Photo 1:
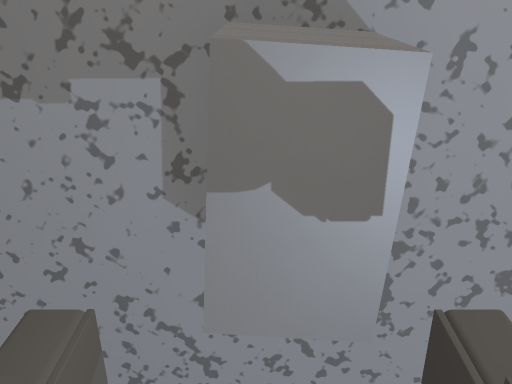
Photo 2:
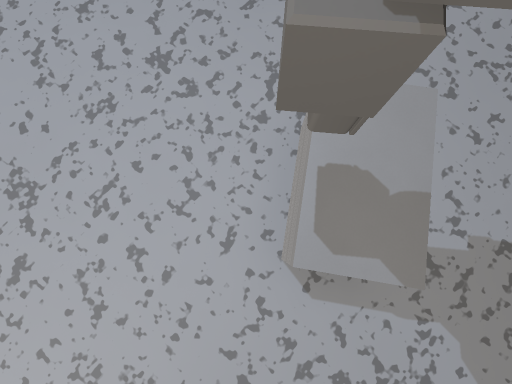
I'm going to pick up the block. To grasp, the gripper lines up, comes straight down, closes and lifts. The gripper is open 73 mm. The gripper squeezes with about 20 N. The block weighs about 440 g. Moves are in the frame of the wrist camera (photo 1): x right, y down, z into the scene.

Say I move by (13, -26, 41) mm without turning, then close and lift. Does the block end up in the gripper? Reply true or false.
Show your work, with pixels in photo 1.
Open fingertips: (187, 218) and (420, 218)
Their height above the table: 81 mm
Way in: clear.
Between the pads: nothing. They close 4 mm short of it.
Answer: false
